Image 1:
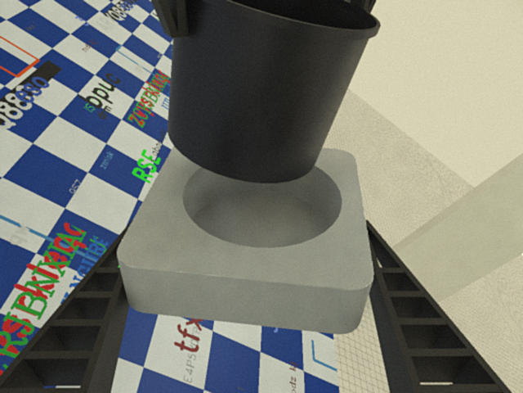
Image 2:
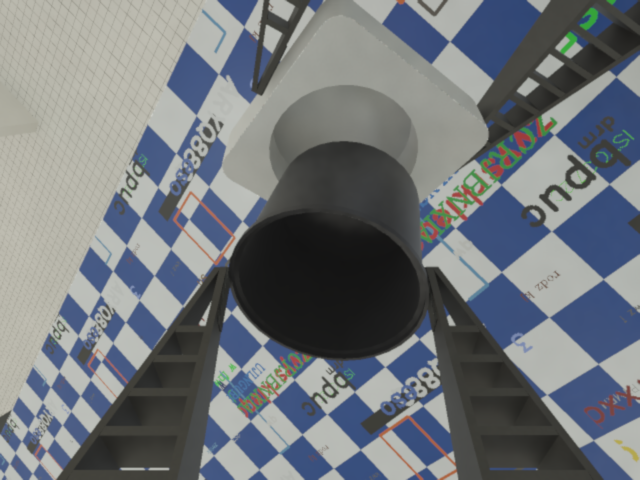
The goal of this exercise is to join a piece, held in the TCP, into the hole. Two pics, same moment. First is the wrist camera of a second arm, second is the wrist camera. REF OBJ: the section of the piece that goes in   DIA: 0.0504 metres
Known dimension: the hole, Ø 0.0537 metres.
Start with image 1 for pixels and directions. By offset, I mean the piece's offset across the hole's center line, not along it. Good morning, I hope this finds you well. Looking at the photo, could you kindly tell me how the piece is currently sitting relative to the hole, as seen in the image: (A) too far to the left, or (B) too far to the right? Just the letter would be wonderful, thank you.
A

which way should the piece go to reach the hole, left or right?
right

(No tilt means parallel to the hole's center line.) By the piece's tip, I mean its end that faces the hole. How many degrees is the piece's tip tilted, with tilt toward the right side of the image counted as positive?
-11°

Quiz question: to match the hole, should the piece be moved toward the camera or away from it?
Toward it

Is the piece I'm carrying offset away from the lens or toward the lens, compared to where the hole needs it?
It's offset away from the lens.
